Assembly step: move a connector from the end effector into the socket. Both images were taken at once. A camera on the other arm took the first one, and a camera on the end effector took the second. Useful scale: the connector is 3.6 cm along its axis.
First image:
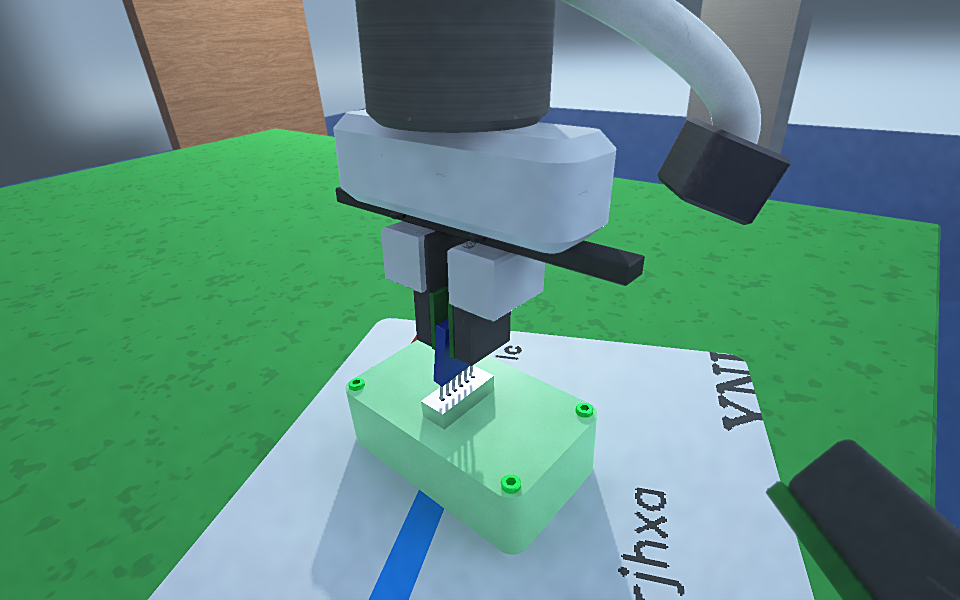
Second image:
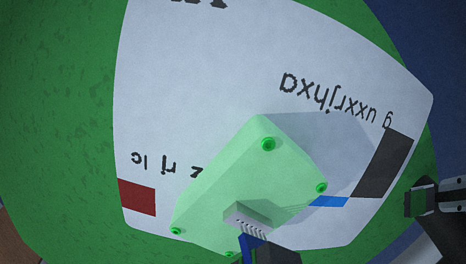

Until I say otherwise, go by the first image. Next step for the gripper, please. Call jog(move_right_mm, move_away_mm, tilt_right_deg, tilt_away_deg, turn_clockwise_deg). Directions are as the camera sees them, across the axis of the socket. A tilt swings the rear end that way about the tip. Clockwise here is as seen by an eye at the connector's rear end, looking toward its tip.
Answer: jog(0.8, 1.3, -7, 8, 2)
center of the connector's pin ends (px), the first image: x=456, y=386
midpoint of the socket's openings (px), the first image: x=458, y=387
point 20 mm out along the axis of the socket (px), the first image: x=454, y=346
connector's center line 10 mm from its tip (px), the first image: x=457, y=368
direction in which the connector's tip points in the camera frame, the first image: [-0.09, 0.80, 0.59]
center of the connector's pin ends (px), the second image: x=252, y=228
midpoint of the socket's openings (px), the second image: x=249, y=226
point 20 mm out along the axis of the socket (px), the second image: x=253, y=255
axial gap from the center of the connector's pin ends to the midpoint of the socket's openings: 2 mm
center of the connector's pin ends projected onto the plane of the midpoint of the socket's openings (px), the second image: x=252, y=226
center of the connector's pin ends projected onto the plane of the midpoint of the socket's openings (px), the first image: x=456, y=390
